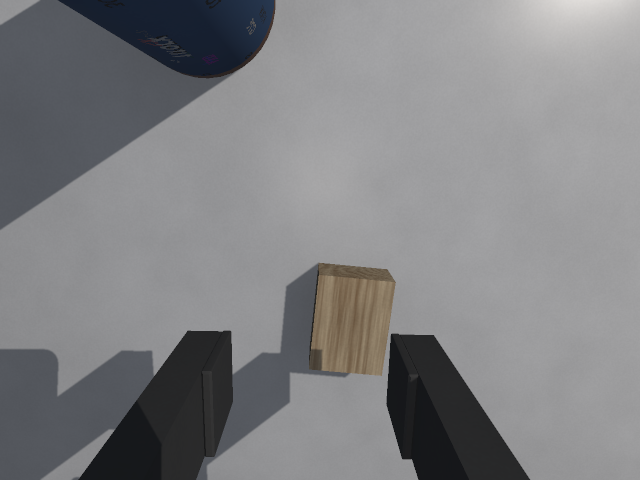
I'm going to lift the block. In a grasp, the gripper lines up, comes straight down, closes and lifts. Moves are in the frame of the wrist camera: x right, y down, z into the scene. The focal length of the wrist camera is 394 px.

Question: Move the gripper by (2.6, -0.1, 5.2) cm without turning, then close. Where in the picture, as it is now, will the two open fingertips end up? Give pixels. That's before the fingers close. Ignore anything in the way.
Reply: (322, 323) and (428, 325)

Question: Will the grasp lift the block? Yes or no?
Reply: No
